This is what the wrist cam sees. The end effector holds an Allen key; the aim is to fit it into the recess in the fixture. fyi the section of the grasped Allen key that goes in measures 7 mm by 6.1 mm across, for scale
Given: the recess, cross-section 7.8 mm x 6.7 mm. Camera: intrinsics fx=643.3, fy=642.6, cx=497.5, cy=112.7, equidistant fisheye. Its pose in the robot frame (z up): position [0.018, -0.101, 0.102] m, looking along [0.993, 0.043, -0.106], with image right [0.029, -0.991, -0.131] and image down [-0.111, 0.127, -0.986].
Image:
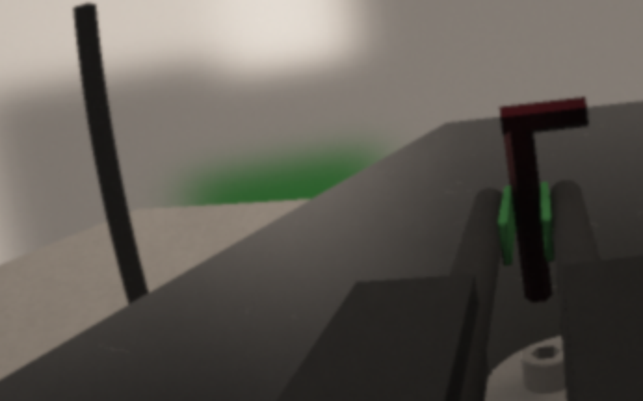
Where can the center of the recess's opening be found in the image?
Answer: (545, 352)
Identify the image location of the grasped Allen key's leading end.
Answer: (538, 297)
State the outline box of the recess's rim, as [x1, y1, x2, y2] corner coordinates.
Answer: [531, 345, 560, 359]
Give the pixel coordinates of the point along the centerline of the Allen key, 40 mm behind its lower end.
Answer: (519, 143)
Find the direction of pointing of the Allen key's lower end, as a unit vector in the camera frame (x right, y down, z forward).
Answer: [0.13, 0.97, 0.21]
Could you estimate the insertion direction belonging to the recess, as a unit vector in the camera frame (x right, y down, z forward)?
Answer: [0.13, 0.99, 0.11]
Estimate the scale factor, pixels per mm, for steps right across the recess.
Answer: 4.0
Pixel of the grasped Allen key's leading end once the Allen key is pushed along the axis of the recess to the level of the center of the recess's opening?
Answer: (545, 348)
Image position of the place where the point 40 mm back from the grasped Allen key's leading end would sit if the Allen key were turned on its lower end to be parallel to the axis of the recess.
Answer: (518, 140)
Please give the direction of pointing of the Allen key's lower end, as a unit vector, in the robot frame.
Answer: [0.10, 0.00, -0.99]
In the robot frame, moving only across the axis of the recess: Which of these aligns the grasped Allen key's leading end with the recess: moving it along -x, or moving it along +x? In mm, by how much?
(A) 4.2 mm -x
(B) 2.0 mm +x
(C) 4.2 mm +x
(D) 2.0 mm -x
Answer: D
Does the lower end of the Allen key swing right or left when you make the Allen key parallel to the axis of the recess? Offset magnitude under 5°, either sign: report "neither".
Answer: neither
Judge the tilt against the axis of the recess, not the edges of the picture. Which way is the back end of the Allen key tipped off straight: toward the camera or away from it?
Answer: The back end is tipped toward the camera.
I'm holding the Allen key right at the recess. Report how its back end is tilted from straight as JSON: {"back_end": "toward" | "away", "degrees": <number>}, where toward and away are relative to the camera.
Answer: {"back_end": "toward", "degrees": 6}
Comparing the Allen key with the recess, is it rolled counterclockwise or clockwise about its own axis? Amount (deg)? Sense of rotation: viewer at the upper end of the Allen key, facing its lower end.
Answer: Hard to tell from this view: probably between 11° clockwise and 20° counterclockwise. A closer look or another angle would help.
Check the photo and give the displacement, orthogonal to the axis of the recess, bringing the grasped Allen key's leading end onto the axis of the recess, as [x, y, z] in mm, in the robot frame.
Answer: [-2.0, -0.1, 0.0]
